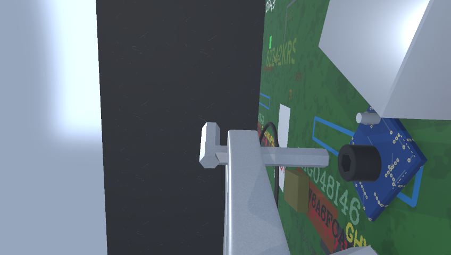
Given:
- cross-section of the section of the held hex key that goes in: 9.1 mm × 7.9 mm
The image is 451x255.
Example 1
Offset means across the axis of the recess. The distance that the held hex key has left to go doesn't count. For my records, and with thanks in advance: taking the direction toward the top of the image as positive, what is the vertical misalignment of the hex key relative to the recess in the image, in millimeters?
+2 mm
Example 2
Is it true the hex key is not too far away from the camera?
Yes
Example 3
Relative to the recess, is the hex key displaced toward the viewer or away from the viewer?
Toward the viewer
